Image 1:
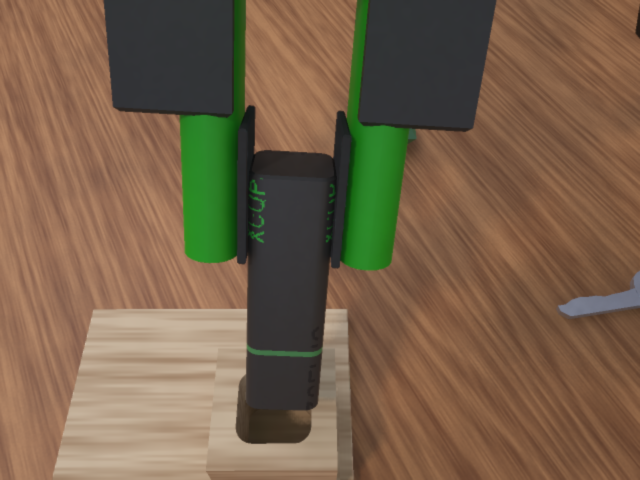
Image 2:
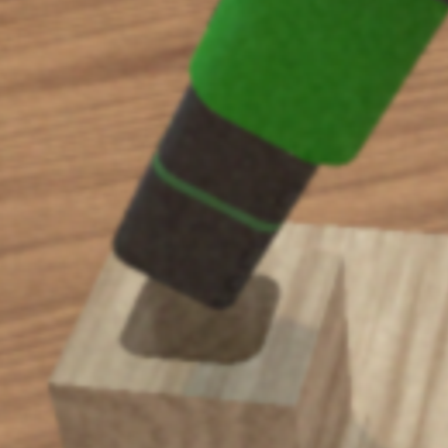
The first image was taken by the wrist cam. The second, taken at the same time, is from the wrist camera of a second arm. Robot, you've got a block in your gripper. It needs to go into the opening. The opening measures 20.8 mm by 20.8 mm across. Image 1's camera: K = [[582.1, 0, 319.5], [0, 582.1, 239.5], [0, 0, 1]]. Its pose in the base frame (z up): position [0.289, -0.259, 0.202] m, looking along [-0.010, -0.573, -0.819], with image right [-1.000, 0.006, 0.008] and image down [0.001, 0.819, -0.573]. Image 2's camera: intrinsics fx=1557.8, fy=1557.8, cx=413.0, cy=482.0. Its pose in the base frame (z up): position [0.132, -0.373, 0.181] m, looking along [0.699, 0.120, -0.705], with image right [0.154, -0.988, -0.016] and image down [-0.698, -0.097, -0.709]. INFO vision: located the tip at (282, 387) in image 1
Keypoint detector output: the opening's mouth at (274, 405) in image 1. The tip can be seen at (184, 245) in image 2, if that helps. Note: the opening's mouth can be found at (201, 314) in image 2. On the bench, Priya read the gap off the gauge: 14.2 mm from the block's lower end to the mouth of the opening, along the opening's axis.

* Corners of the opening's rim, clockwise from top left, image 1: (239, 370), (311, 370), (311, 443), (234, 443)
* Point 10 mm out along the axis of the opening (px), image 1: (272, 393)
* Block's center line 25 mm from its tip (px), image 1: (286, 305)
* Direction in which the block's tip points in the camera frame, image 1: [-0.07, 0.90, 0.43]
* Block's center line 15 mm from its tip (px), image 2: (226, 171)
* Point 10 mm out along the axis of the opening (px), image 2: (193, 257)
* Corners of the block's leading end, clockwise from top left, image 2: (145, 177), (255, 234), (225, 315), (108, 257)
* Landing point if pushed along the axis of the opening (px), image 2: (196, 327)
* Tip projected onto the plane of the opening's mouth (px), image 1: (284, 405)
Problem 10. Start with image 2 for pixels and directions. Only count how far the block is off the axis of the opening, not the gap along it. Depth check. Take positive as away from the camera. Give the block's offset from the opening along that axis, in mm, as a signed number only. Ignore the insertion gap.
-2.8
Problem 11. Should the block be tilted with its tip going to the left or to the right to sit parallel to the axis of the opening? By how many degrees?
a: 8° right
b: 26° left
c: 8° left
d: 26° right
d
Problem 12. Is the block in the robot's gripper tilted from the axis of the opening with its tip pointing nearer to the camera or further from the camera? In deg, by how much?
14° further
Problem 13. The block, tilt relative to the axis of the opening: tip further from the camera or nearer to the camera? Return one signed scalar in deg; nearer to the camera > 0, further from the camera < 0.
-14
